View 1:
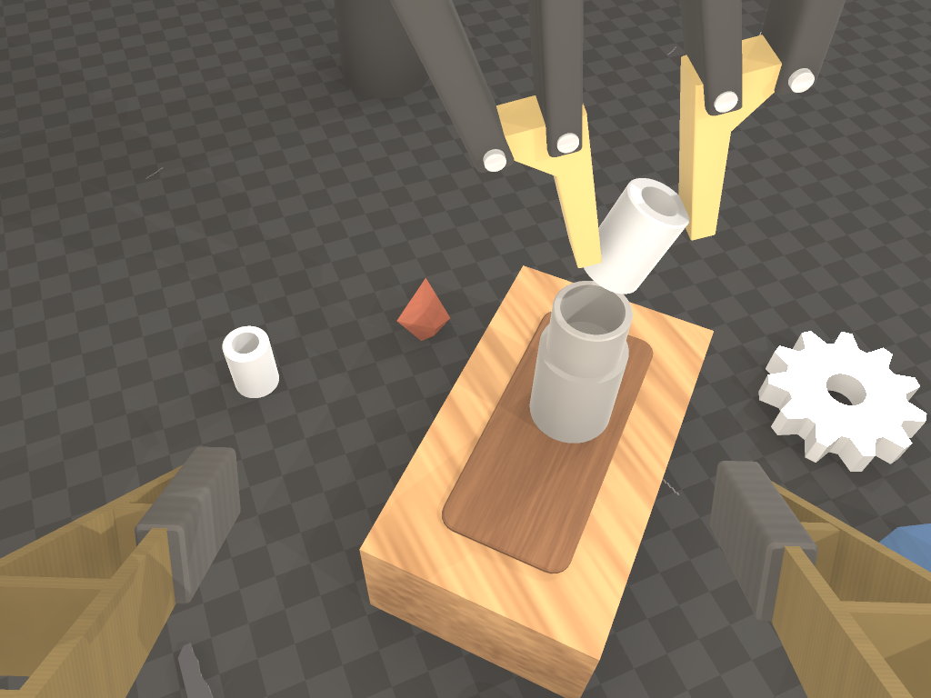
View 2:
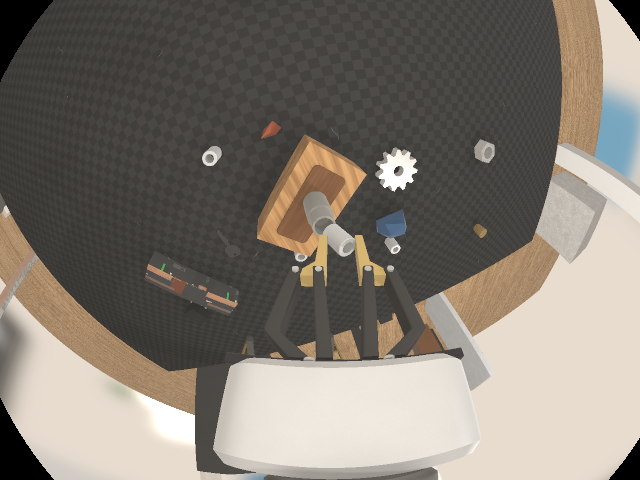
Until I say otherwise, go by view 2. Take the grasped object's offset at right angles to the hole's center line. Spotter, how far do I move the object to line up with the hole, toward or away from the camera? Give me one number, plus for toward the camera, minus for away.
-0.9 mm

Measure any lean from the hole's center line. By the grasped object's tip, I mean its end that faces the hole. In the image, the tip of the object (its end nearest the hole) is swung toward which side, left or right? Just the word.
left

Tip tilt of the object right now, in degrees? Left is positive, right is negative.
+19°

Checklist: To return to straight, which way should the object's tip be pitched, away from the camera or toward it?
The tip should be pitched 6° away from the camera.

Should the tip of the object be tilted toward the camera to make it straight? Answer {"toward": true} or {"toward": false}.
{"toward": false}

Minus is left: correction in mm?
-3.6 mm
